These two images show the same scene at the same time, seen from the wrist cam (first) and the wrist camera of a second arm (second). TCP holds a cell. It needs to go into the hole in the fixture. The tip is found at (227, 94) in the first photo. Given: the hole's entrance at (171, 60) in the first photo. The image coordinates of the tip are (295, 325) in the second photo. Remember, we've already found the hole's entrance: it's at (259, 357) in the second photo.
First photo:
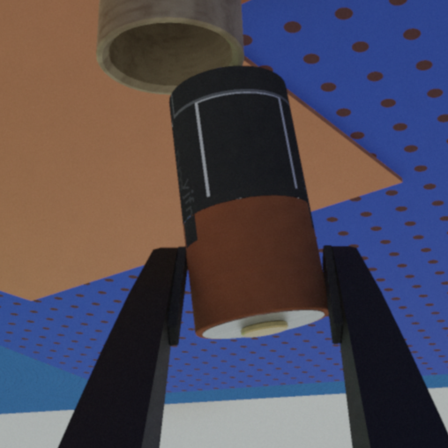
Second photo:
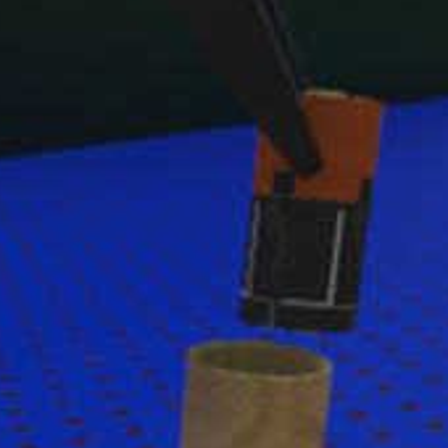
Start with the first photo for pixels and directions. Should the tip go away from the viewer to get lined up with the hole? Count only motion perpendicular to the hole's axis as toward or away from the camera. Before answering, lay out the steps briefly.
The first photo: tip at (227, 94), hole at (171, 60)
The second photo: tip at (295, 325), hole at (259, 357)
Let g be the gap along the axis, d the offset away from the first photo's camera, and s the offset to the right in the first photo
s ≈ 12.1 mm
In the first photo it looks 7.3 mm out along the axis: 0.86 g + 0.52 d - 0.02 s = 7.3
In the second photo it looks 7.4 mm across the axis (right is positive): 0.99 d + 0.13 s = 7.4
Solving: g = 5.2 mm, d = 5.9 mm
Answer: No
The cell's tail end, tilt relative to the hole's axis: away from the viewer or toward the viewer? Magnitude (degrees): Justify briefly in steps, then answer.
If it were straight, the cell would be seen about 62° from end-on
It's seen about 62° from end-on
Its tail end leans 62 - 62 = 0°
Answer: 0°
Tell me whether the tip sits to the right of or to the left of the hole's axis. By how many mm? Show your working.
Tip at (227, 94), hole at (171, 60)
Gap along the axis ≈ 5.4 mm
Pushed straight in, it lands at (227, 73)
Its miss has a component of 55.3 px to the right
Scale that way ≈ 4.57 px/mm
Offset = 55.3 / 4.57 = 12.1 mm
Answer: 12.1 mm right
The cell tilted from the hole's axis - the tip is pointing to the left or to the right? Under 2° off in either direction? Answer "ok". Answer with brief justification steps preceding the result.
Tip at (227, 94)
50 mm back along its center line: (263, 325)
If it were straight, that would be at (237, 328)
The difference has a component of 26.4 px to the right
At about 5.27 px/mm, that's 26.4 / 5.27 = 5.0 mm
Its tail end leans asin(5.0 / 50) = 6° that way, so its tip points to the left
Answer: Left
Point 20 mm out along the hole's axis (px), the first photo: (171, 145)
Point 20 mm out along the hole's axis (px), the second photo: (268, 267)
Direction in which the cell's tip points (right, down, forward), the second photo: [-0.08, 0.98, 0.19]
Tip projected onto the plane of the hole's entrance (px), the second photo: (293, 347)
